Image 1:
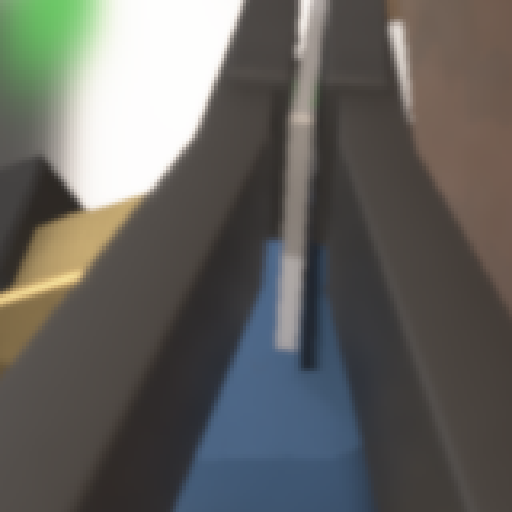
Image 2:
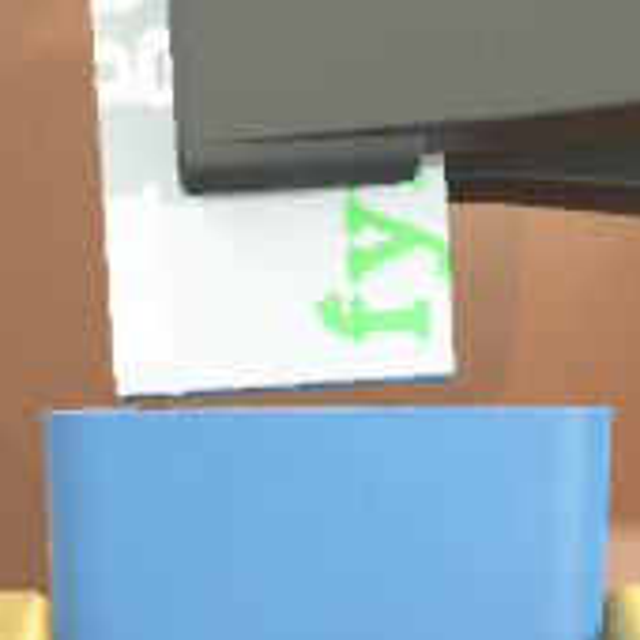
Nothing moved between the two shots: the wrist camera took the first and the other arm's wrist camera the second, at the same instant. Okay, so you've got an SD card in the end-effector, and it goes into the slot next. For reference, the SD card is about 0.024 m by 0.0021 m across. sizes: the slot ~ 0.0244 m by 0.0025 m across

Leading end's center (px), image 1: [297, 255]
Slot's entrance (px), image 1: [314, 267]
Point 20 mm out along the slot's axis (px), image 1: [294, 146]
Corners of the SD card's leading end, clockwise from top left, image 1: [299, 177], [314, 179], [295, 351], [276, 349]
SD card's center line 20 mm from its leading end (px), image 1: [306, 126]
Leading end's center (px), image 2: [285, 387]
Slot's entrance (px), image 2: [294, 408]
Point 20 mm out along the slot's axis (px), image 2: [293, 111]
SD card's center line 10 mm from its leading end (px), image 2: [277, 243]
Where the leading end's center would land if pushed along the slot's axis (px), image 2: [285, 408]
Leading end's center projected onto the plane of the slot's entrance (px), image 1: [298, 263]
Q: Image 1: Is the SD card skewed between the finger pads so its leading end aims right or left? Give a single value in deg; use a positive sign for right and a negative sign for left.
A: 0
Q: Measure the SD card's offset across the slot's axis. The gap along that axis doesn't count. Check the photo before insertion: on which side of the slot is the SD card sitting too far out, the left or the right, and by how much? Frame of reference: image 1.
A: The left, 2 mm
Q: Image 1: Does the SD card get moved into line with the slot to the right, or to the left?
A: right
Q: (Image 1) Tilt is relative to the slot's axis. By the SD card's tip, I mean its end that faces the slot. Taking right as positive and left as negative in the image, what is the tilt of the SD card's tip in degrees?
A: -10°
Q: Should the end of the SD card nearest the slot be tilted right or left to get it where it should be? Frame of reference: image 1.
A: right
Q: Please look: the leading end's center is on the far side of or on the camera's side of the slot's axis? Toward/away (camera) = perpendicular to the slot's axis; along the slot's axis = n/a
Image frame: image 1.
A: Far side
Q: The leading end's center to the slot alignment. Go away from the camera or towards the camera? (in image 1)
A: Towards
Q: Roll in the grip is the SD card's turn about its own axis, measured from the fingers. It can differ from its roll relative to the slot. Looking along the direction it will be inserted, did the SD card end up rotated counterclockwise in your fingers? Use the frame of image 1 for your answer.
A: No
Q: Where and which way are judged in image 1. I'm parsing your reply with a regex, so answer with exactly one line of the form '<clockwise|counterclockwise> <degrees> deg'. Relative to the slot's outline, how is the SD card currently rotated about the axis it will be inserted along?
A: clockwise 2 deg
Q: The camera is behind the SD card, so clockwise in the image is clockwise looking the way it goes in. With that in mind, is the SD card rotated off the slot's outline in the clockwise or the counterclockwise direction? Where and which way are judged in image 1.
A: It's rotated off in the clockwise direction.
